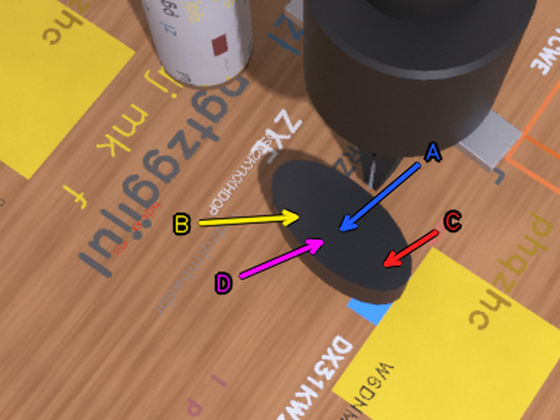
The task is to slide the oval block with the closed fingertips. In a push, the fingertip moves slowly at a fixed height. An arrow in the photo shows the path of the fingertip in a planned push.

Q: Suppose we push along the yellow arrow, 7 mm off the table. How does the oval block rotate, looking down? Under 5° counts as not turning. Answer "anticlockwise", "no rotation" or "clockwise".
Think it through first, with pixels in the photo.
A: The push goes from (200, 223) to (296, 217).
In the photo, it goes mostly right.
The center of mass is at (340, 233). Projected to the push's height, it's at (339, 237).
The push's line passes above the center of mass.
Pushing right, above the center of mass, turns it clockwise.
Answer: clockwise
